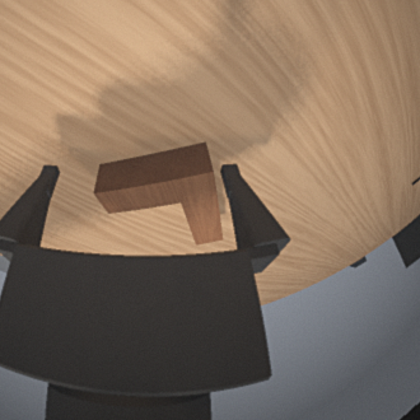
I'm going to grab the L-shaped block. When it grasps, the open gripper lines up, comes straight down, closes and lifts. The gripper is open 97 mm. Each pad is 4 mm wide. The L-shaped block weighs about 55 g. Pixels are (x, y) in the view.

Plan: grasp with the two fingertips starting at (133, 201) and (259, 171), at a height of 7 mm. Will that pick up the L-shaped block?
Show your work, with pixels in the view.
Way in: clear.
The fingers overlap it by 19 mm from their tips.
Width at the pads: 23 mm
Once gripped, the pads press on it head-on.
Weight: about 55 g
Center of mass: (180, 196), 12 mm horizontally from the middle of where it's gripped
The pads can hold that.
Answer: Yes.
